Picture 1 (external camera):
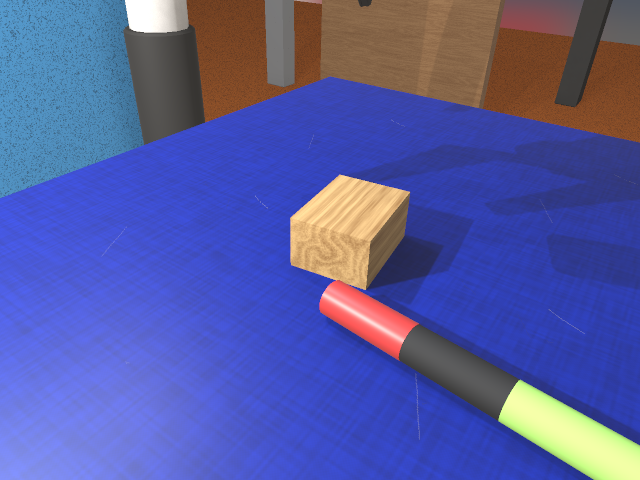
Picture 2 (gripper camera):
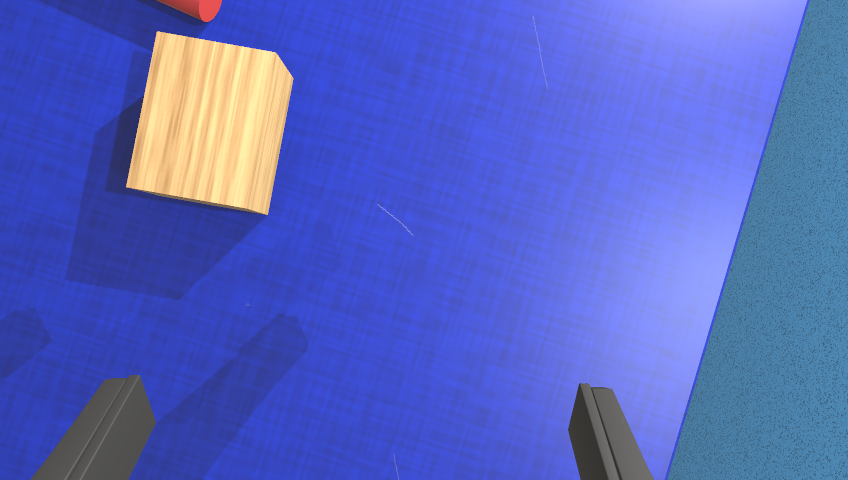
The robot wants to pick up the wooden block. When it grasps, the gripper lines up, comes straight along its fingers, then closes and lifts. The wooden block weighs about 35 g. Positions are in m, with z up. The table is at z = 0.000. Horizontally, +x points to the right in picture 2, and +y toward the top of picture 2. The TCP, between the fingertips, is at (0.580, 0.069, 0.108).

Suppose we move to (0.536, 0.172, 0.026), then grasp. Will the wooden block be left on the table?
Yes

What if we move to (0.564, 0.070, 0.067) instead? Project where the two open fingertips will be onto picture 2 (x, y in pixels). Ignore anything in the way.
(160, 357) and (468, 363)

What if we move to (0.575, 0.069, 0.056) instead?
(218, 354) and (505, 359)

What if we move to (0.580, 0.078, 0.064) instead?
(225, 324) and (526, 330)

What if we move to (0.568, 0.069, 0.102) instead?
(100, 390) and (501, 398)

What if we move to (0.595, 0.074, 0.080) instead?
(267, 349) and (602, 355)

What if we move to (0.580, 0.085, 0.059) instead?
(233, 297) and (524, 303)

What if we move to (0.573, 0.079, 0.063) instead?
(201, 321) and (501, 327)

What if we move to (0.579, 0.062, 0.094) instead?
(171, 418) and (548, 425)
